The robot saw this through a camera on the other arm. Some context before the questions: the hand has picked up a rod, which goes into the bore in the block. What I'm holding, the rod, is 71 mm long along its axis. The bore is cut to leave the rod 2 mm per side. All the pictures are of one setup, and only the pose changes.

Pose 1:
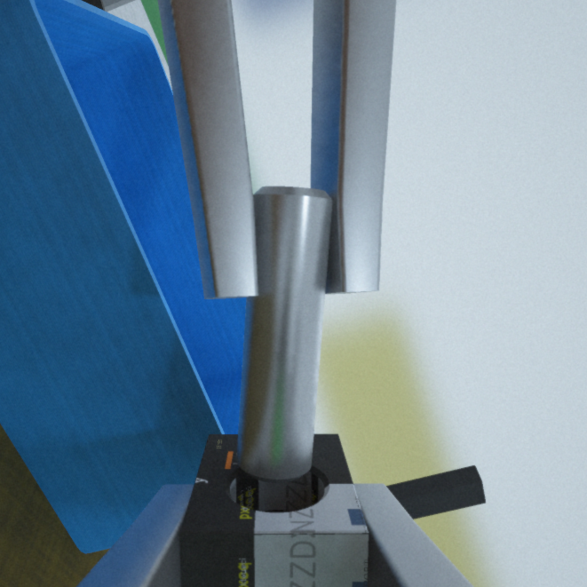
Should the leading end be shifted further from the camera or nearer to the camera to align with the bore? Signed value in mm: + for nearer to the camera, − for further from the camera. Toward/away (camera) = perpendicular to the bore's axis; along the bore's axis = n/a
6.1
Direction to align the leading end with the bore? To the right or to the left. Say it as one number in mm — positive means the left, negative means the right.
-1.0
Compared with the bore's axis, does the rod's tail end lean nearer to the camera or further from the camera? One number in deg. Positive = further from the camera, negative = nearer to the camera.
1
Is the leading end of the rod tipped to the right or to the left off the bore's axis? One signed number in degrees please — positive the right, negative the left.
-4
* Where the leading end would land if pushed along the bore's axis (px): (273, 471)

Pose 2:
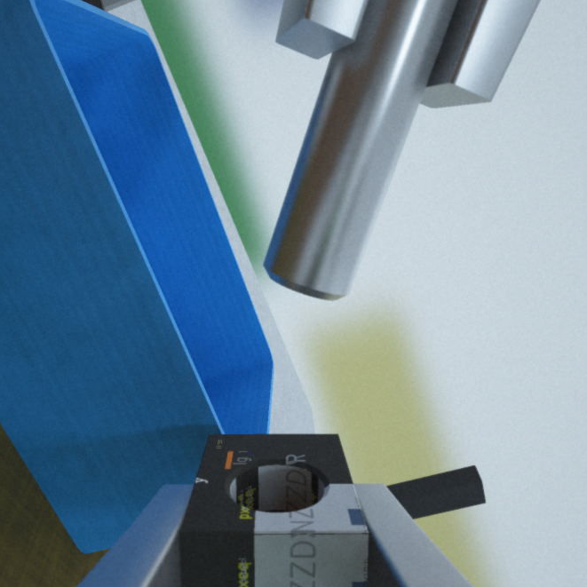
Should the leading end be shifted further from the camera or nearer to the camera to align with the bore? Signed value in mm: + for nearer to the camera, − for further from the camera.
-9.5
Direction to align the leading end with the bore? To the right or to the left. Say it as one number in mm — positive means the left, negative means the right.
5.9
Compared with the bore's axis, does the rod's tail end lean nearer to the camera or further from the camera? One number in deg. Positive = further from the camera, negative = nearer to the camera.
-4
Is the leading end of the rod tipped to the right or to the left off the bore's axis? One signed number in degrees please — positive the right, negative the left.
-18
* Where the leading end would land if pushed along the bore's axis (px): (302, 504)

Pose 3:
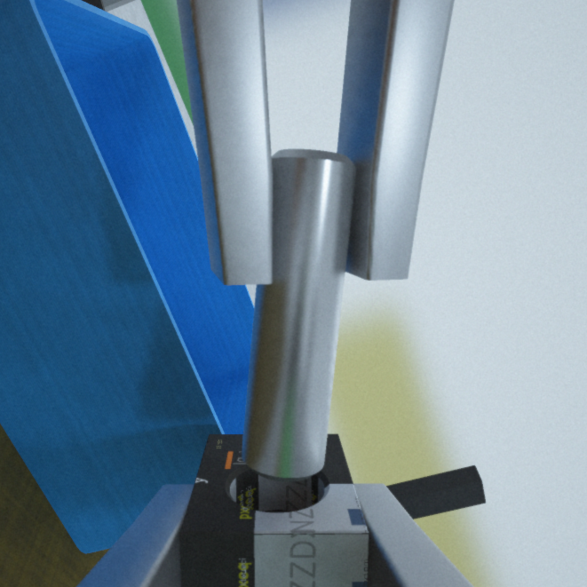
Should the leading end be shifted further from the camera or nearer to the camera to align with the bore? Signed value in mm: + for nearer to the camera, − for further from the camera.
-5.5
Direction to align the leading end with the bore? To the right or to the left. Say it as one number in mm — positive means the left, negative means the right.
1.1
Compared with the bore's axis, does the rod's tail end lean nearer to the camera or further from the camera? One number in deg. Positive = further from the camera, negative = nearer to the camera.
1
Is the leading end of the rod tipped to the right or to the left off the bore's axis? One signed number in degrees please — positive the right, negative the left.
-5
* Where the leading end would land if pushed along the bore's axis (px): (282, 495)

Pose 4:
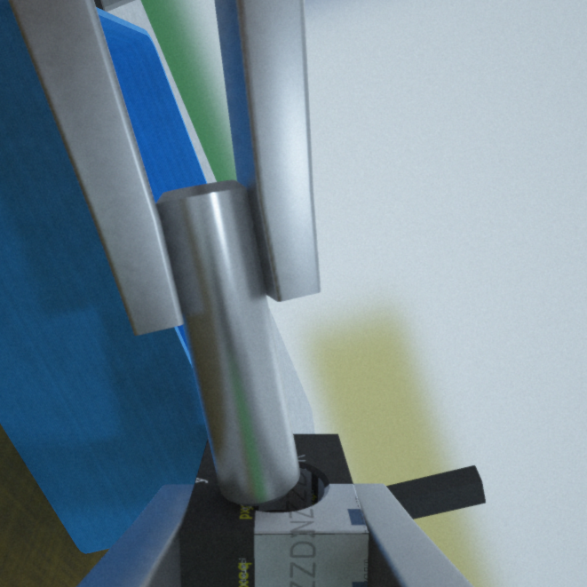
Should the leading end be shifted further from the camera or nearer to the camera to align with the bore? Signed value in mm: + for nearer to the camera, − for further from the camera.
-4.2
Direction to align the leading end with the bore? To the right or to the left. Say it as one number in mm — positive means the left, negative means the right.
-3.8
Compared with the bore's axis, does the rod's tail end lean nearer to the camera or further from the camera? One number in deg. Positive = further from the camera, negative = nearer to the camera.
-3
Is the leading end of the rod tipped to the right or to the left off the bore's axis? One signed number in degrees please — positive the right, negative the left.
10
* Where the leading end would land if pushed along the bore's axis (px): (261, 492)

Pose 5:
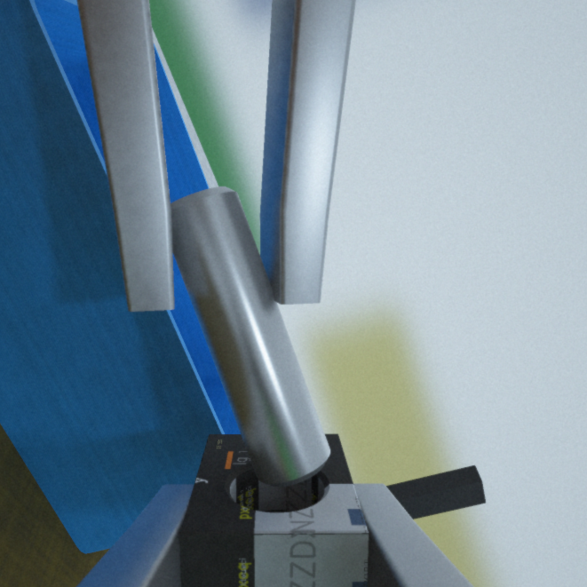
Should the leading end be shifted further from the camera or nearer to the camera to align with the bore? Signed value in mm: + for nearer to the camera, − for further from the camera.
1.5
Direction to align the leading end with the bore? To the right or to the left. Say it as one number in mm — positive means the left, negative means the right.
4.7
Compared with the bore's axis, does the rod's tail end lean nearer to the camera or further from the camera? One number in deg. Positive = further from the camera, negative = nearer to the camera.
4
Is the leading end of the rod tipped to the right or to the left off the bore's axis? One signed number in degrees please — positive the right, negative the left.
20
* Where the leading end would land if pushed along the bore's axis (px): (296, 480)

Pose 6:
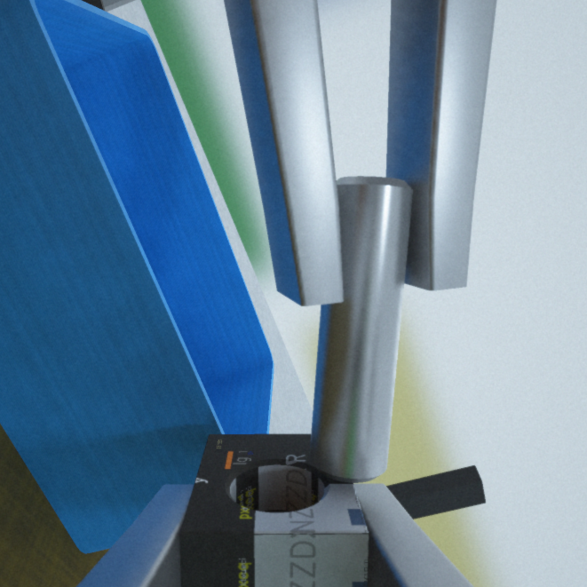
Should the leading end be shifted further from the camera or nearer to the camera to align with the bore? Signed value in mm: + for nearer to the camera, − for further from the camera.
3.8
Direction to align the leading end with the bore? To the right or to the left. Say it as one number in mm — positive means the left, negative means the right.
17.3
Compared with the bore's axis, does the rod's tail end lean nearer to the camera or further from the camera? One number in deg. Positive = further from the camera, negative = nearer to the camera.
2
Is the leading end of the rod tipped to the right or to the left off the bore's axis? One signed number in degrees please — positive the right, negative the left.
-4
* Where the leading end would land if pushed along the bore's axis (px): (346, 477)

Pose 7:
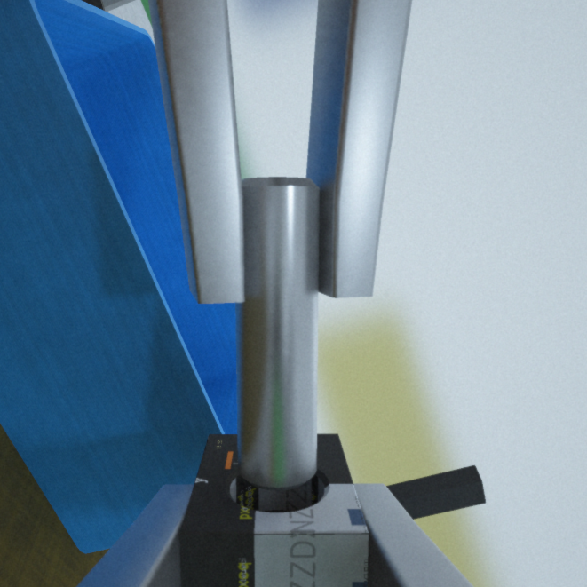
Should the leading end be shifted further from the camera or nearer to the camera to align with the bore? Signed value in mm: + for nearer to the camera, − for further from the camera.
0.0
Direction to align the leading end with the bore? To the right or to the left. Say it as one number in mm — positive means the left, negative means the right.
0.0
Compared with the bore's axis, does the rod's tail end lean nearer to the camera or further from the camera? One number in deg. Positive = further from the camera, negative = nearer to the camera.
0
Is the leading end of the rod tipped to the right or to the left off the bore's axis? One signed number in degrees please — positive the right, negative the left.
0
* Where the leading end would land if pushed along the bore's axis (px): (277, 483)

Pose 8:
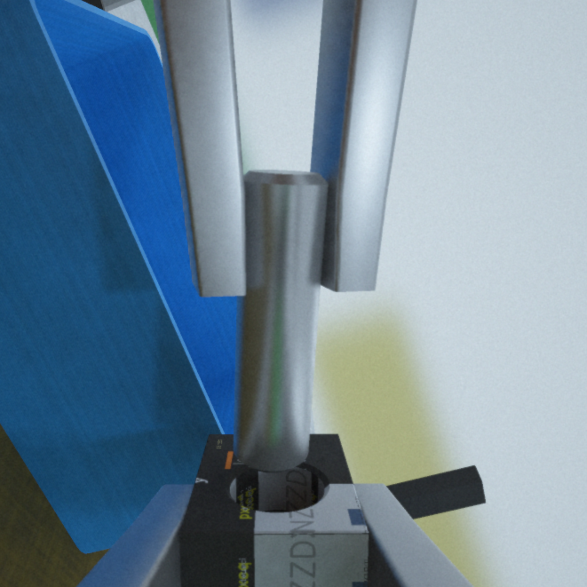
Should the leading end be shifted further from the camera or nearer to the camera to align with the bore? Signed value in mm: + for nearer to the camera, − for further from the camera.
6.3
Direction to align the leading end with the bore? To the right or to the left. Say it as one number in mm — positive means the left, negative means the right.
-1.7
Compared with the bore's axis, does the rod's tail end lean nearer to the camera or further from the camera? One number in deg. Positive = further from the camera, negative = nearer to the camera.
-8
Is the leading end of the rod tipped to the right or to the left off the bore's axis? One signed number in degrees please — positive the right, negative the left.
-3
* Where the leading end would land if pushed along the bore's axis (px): (270, 470)
